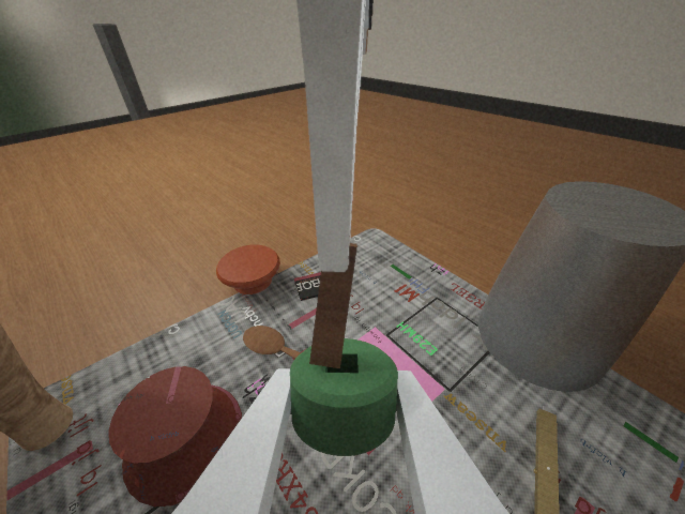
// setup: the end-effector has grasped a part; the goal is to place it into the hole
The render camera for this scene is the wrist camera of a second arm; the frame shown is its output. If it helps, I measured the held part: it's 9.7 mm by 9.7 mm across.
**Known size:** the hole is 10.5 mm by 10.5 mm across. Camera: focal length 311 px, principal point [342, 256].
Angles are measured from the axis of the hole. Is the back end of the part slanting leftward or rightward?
It slants rightward.
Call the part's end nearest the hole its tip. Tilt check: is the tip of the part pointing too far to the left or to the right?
left
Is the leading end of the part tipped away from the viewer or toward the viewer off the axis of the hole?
Toward
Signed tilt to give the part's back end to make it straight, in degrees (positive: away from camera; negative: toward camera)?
-7°
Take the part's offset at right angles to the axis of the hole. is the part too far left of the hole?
yes
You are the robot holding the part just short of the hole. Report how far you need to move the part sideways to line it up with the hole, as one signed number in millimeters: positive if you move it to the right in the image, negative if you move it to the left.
+5.3 mm
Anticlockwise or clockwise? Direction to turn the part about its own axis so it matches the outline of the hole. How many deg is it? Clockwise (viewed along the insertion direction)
2° anticlockwise
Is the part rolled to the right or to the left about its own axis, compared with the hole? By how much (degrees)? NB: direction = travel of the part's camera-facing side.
2° left
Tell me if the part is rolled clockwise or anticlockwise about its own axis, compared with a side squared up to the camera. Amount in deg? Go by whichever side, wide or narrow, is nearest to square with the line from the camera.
2° clockwise
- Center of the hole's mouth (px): [342, 362]
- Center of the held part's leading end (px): [326, 359]
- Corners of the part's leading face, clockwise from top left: [313, 350], [341, 354], [340, 368], [309, 364]
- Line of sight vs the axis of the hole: 56°
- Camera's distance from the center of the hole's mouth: 10.7 cm
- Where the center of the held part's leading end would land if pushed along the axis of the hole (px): [326, 362]
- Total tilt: 10°
